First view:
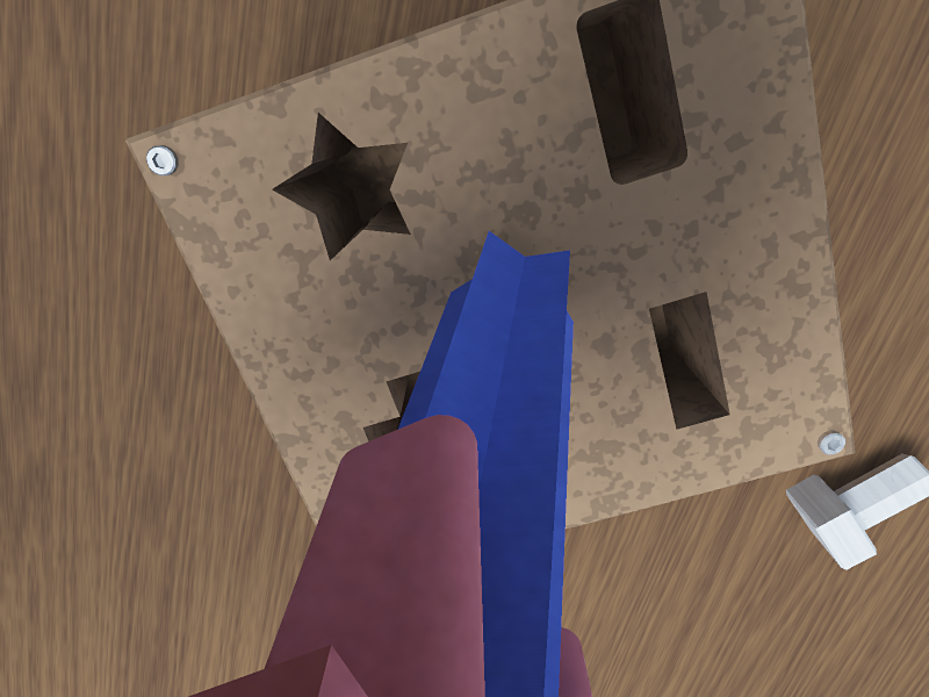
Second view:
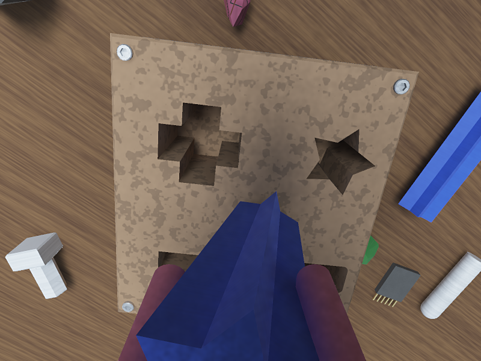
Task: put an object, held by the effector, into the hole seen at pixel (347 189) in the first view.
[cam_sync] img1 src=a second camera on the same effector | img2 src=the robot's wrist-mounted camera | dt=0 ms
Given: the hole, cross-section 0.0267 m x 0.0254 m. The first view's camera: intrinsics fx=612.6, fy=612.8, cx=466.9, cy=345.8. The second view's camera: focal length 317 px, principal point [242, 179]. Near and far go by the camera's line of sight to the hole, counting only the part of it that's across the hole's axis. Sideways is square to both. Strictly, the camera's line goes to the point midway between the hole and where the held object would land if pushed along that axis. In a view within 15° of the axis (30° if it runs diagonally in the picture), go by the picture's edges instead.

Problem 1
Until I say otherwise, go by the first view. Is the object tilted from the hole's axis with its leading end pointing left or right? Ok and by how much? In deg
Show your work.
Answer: Leading end at [516, 289]
30 mm back along its center line: [496, 389]
If it were straight, that would be at [533, 348]
The difference has a component of 35.0 px left
At about 7.19 px/mm, that's 35.0 / 7.19 = 4.9 mm
Its tail end leans asin(4.9 / 30) = 9° that way, so its leading end points right
So: 9° right
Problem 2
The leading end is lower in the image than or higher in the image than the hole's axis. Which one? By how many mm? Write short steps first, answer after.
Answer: Leading end at [516, 289], hole at [347, 189]
Gap along the axis ≈ 7.5 mm
Pushed straight in, it lands at [513, 279]
Its miss has a component of 89.4 px down in the image
Scale that way ≈ 5.3 px/mm
Offset = 89.4 / 5.3 = 16.9 mm
So: 16.9 mm lower
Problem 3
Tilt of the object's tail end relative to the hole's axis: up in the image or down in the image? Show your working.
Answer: Leading end at [516, 289]
30 mm back along its center line: [496, 389]
If it were straight, that would be at [533, 348]
The difference has a component of 44.5 px down in the image
At about 6.63 px/mm, that's 44.5 / 6.63 = 6.7 mm
Its tail end leans asin(6.7 / 30) = 13° that way, so its leading end points up in the image
So: down
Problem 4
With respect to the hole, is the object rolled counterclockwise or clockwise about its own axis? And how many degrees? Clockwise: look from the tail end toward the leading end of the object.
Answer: 7° counterclockwise
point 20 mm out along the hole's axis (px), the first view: [323, 204]
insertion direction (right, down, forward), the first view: [0.00, -0.35, 0.94]
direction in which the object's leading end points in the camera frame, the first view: [0.16, -0.55, 0.82]
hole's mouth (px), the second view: [339, 162]
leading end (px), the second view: [265, 220]
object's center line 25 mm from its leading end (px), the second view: [260, 240]
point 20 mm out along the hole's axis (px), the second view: [357, 180]
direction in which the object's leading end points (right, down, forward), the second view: [0.14, -0.11, 0.98]
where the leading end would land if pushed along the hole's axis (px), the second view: [264, 211]
